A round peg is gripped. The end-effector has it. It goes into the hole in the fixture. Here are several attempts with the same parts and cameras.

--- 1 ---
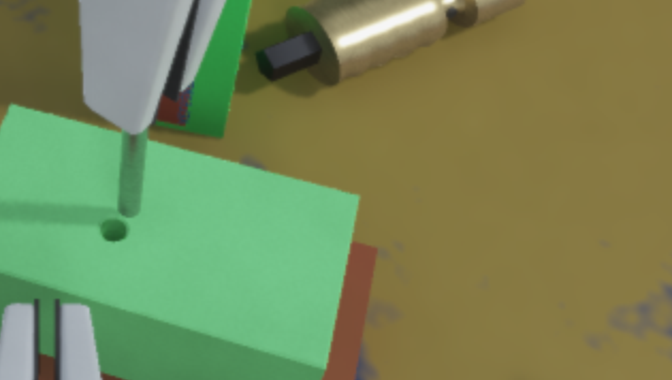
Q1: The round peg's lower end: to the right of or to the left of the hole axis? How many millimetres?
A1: 3 mm right
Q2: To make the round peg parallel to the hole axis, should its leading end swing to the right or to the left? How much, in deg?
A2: 0.2° left
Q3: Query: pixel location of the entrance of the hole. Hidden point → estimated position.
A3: (113, 228)

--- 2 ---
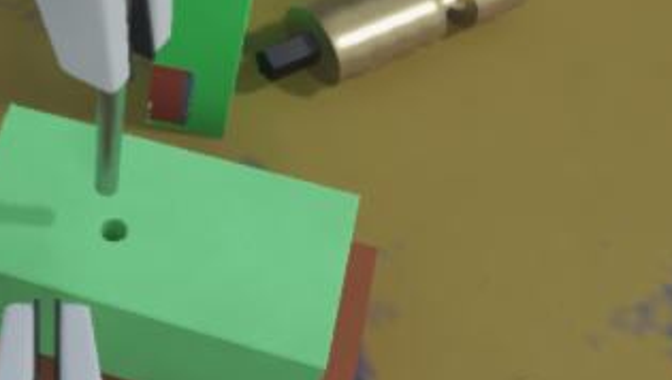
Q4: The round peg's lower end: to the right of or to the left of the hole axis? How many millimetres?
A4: 2 mm left
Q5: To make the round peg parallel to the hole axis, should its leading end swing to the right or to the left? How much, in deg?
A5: 0.0°
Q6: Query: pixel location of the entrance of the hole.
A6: (113, 228)

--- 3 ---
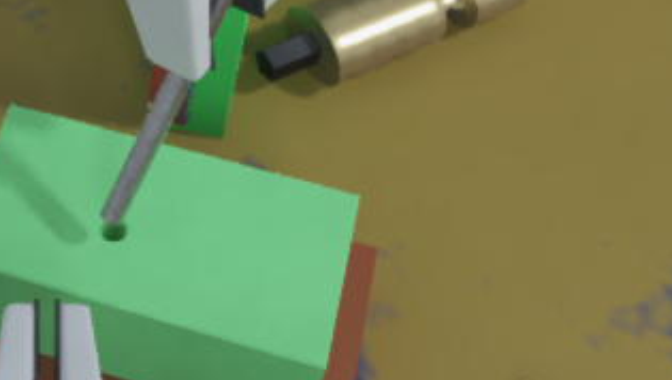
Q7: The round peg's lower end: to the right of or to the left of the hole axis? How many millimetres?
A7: 1 mm left
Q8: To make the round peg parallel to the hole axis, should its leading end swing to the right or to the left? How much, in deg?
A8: 19.7° right
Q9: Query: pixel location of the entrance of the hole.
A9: (113, 228)

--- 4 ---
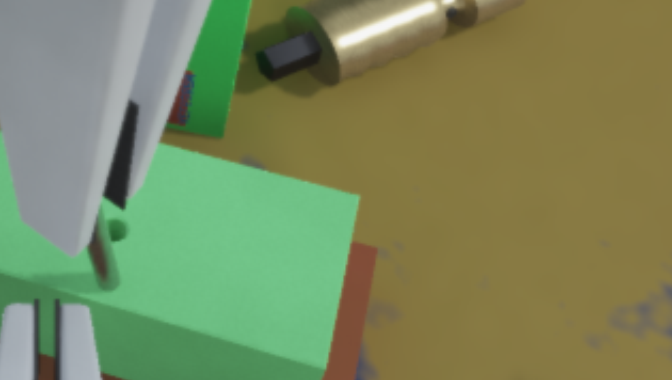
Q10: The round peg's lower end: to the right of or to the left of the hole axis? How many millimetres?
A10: 0 mm
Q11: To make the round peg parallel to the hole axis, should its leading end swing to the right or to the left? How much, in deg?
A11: 7.1° left
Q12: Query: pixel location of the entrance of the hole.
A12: (113, 228)

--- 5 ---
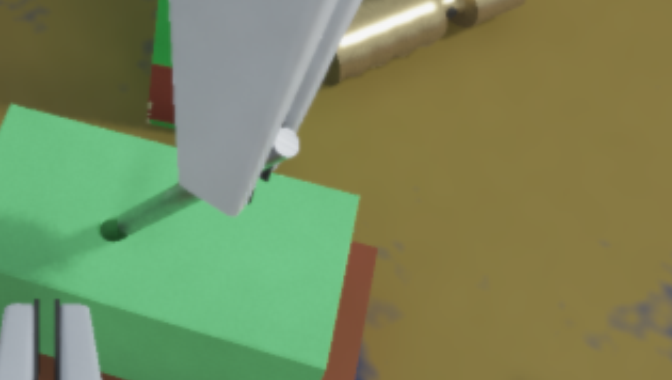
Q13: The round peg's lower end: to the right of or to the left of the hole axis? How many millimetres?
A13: 3 mm right
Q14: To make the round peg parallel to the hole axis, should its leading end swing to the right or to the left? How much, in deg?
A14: 24.2° right
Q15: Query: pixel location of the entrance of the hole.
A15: (113, 228)

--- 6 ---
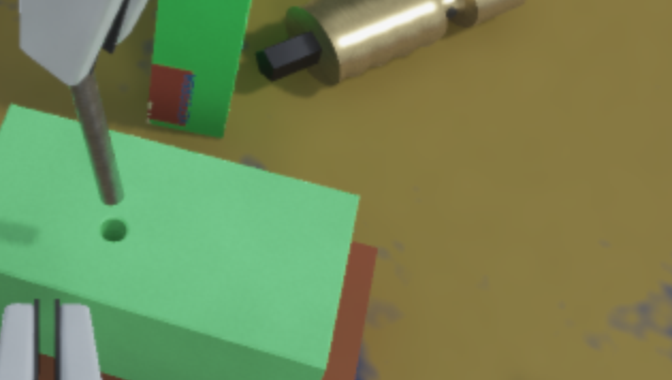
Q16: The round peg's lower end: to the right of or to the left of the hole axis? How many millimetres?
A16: 1 mm left
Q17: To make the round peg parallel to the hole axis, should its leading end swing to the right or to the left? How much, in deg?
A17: 12.2° left
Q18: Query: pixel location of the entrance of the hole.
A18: (113, 228)

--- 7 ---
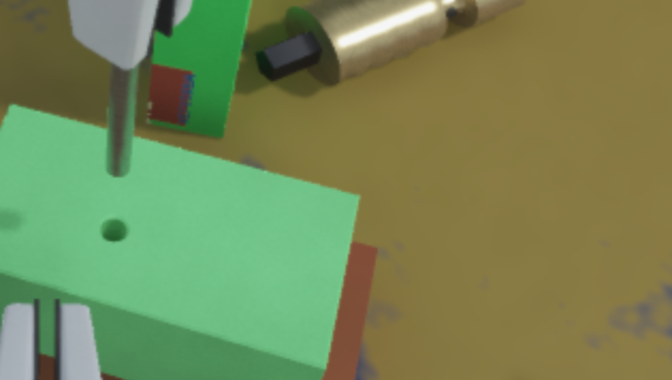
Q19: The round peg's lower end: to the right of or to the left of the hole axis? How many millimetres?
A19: 0 mm
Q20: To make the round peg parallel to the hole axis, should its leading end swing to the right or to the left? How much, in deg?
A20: 0.0°
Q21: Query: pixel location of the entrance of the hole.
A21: (113, 228)
